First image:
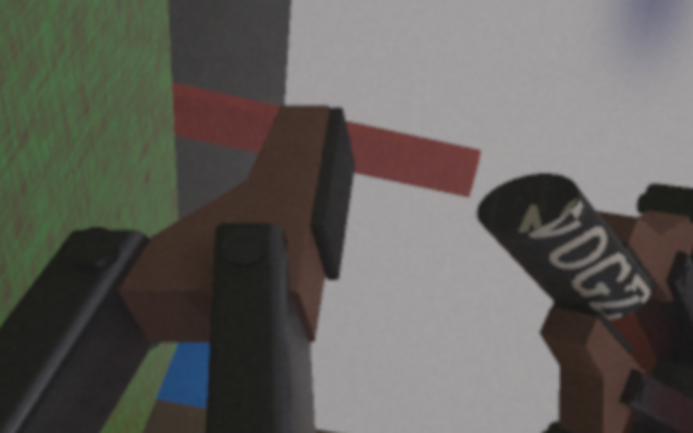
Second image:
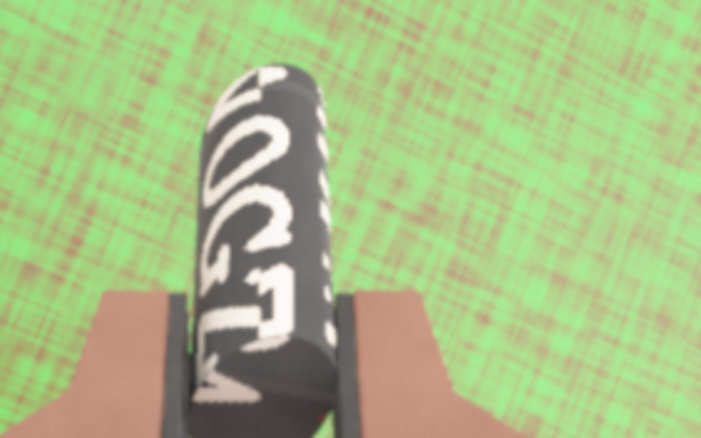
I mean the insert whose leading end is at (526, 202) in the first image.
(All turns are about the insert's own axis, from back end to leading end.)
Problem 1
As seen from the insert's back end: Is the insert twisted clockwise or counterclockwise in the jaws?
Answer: Clockwise

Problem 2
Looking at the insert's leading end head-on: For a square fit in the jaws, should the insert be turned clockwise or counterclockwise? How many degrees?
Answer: Clockwise, 18°
